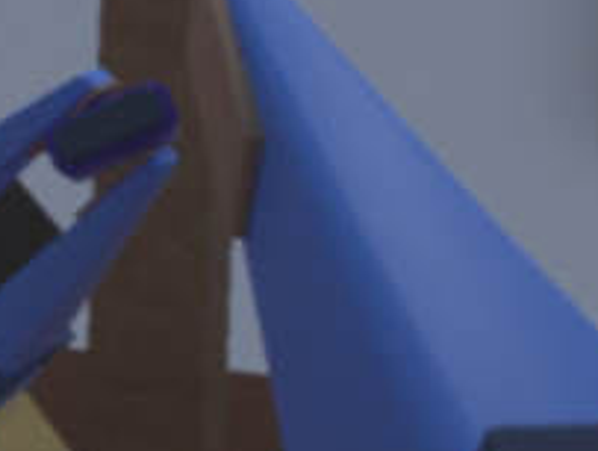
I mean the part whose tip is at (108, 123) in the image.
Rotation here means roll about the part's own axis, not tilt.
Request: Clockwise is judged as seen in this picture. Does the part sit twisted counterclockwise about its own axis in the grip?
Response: No

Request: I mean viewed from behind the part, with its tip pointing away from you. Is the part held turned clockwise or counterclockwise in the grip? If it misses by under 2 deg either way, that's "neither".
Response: Counterclockwise
